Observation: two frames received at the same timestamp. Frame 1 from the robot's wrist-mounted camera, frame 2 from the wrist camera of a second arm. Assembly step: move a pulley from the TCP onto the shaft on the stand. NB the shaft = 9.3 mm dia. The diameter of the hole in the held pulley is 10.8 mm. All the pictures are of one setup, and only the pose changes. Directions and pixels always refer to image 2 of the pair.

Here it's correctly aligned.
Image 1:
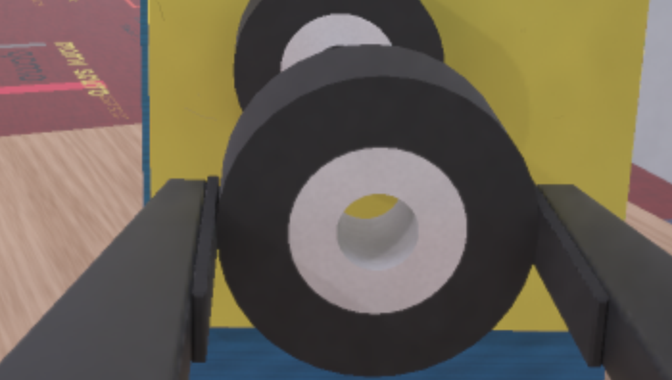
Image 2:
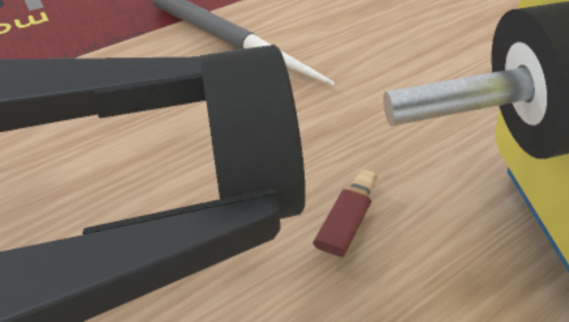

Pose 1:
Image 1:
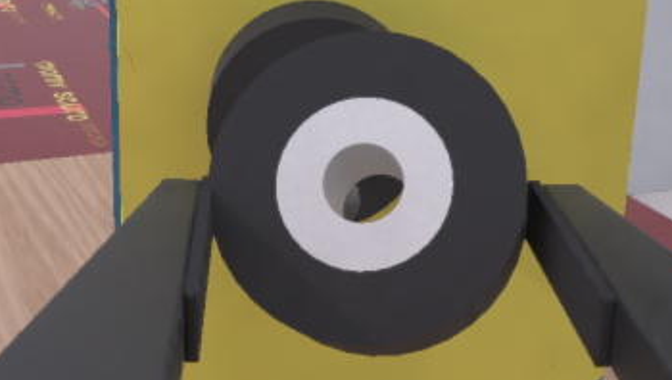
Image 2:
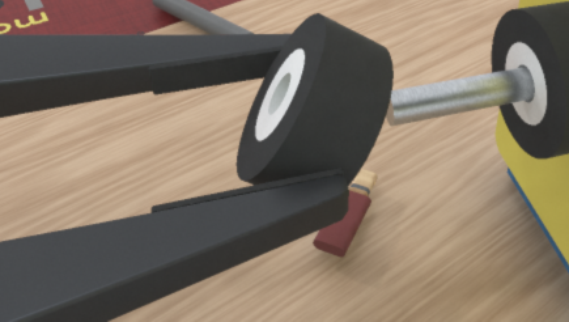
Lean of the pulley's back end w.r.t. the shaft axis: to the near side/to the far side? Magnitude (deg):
14° to the near side

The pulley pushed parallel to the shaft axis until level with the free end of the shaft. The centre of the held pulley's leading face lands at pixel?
(396, 114)

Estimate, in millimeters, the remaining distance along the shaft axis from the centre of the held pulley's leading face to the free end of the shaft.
13.0 mm

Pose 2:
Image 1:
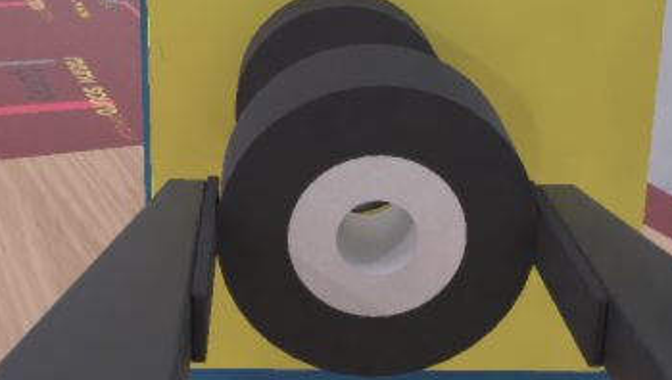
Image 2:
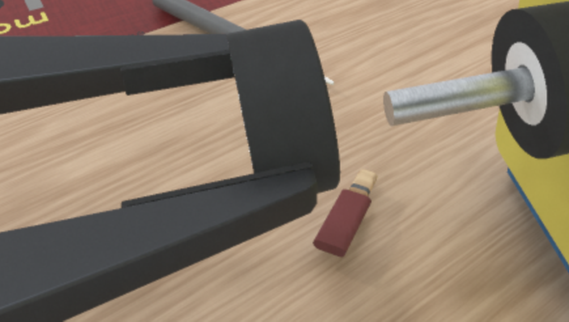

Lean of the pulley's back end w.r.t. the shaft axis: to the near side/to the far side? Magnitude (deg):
3° to the far side

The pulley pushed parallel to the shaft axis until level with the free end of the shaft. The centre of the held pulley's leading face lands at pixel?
(390, 89)

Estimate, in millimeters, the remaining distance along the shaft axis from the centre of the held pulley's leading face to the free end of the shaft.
18.5 mm

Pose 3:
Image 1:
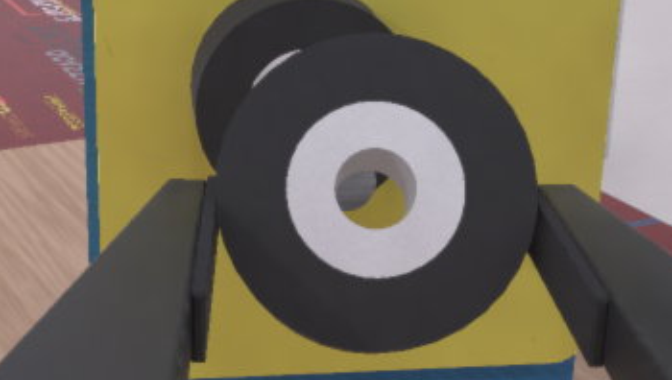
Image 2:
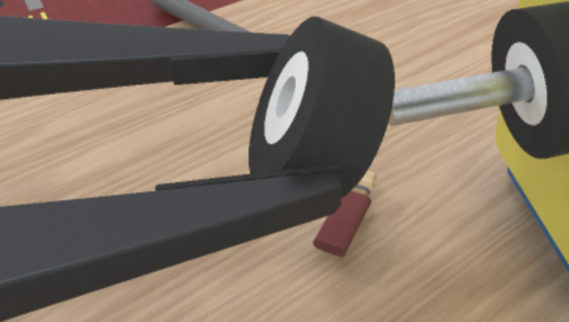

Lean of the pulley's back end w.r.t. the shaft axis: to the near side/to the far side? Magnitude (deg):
15° to the near side

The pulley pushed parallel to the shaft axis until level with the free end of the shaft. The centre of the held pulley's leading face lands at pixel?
(390, 112)

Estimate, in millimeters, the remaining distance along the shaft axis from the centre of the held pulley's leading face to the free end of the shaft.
10.3 mm

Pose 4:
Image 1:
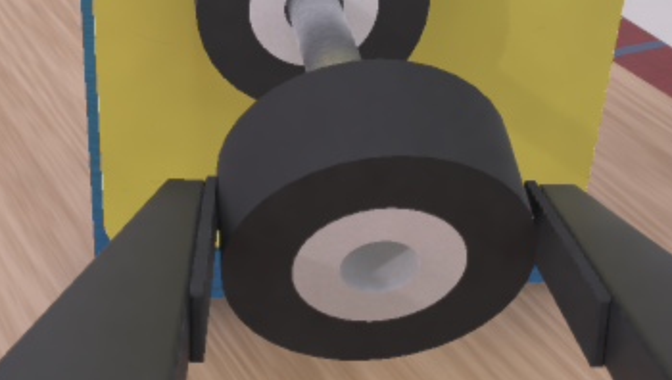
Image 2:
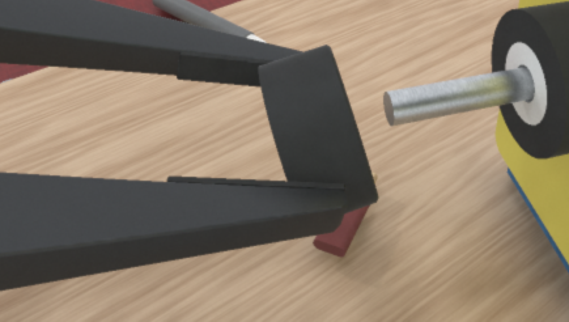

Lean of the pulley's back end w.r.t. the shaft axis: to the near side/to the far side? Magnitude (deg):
11° to the far side

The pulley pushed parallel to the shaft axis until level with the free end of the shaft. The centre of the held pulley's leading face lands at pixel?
(388, 114)

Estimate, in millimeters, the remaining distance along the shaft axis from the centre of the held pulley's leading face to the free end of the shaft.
9.4 mm

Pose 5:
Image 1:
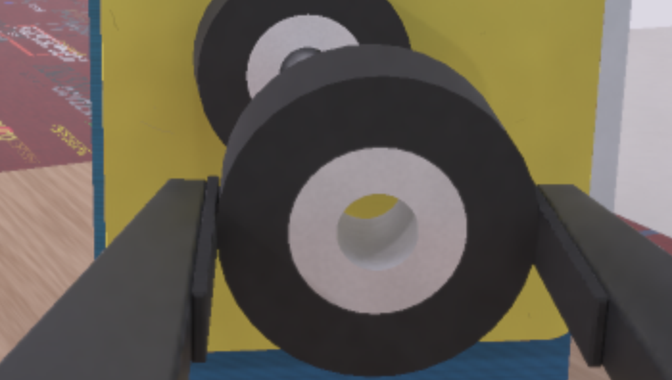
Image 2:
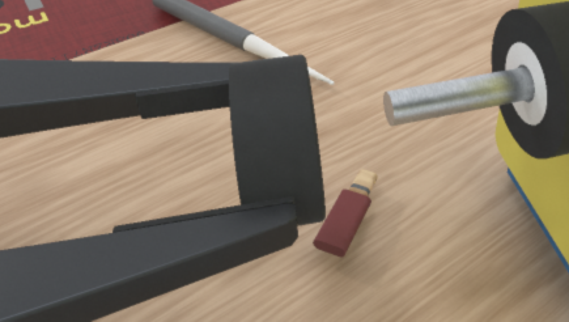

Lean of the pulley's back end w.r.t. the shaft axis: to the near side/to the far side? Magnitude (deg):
7° to the far side

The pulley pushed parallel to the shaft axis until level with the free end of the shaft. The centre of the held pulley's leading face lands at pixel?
(388, 121)

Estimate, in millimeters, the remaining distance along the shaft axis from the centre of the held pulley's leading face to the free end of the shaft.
19.8 mm
